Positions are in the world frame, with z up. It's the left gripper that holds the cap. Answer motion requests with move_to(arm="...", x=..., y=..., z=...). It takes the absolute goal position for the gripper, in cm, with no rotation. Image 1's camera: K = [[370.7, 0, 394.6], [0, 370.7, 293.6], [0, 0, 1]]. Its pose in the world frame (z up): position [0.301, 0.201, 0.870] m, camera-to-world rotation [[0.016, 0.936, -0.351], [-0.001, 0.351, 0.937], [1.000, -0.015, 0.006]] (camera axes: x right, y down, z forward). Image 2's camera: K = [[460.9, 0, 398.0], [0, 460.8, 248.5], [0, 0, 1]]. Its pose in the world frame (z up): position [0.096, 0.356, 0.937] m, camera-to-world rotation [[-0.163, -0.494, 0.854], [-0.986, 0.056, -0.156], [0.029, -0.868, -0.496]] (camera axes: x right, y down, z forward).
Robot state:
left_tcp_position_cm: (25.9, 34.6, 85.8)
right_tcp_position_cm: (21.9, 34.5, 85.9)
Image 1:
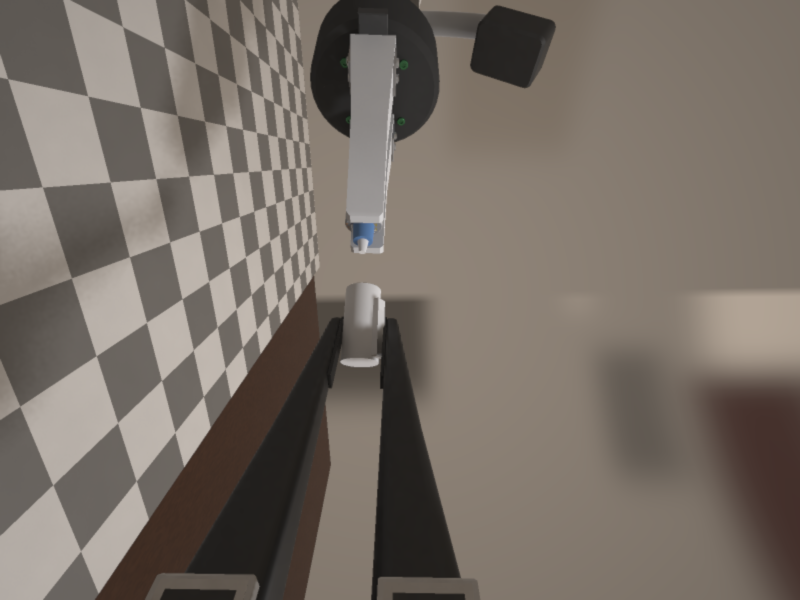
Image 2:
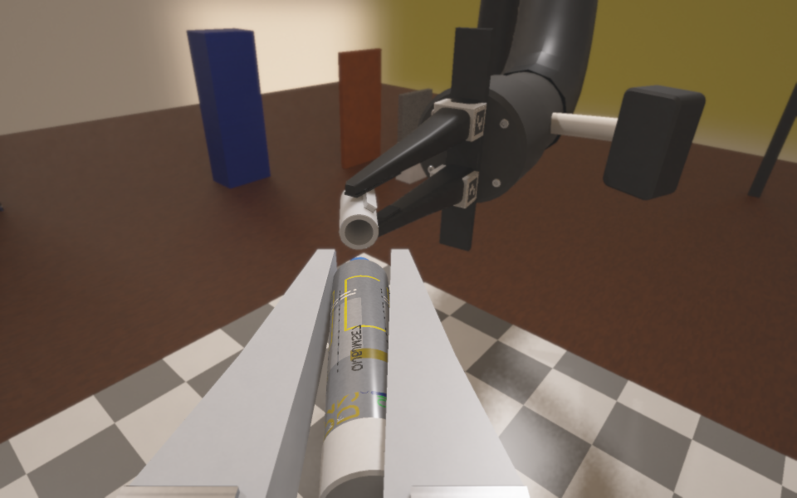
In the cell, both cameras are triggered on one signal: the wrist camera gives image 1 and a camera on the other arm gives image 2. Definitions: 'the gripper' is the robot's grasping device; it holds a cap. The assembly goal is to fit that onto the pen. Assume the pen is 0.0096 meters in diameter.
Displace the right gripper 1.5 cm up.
move_to(arm="right", x=21.9, y=34.5, z=87.4)
